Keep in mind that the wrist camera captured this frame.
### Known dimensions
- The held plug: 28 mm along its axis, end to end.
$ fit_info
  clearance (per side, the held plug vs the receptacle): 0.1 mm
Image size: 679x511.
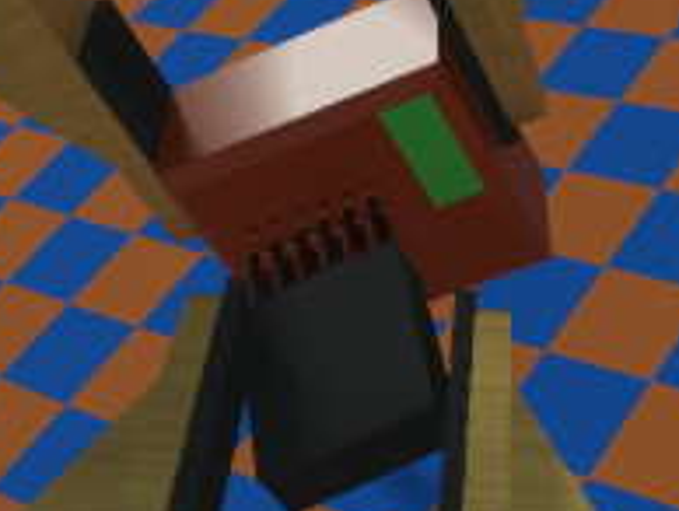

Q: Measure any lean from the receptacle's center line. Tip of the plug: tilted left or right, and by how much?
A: Left by 10.2°

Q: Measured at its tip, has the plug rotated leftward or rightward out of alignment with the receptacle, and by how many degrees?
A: Leftward, 10.2°

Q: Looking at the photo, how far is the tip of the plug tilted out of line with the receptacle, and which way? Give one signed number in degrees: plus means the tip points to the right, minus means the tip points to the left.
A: -10.2°

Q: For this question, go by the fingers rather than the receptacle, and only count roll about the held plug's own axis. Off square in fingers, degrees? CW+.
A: -25.3°

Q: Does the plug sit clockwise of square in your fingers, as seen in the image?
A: No

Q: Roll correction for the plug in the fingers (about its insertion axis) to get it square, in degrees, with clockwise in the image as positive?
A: 25.3°
